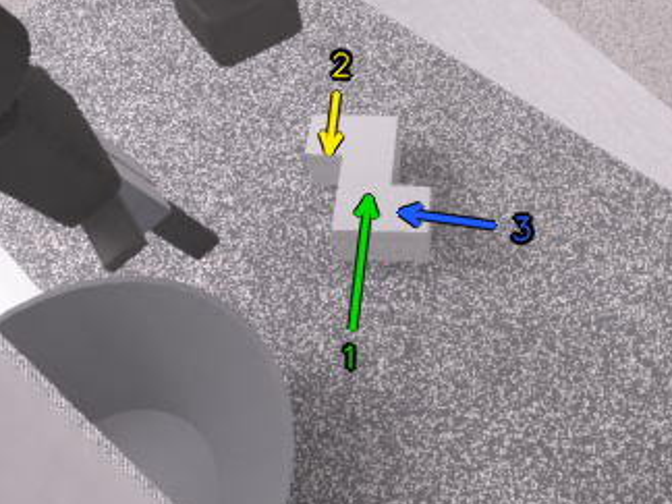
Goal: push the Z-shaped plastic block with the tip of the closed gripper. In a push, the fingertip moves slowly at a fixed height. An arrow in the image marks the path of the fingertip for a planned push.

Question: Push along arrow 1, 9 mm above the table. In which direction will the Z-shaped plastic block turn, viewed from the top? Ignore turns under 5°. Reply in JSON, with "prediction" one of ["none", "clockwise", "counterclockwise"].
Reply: {"prediction": "none"}
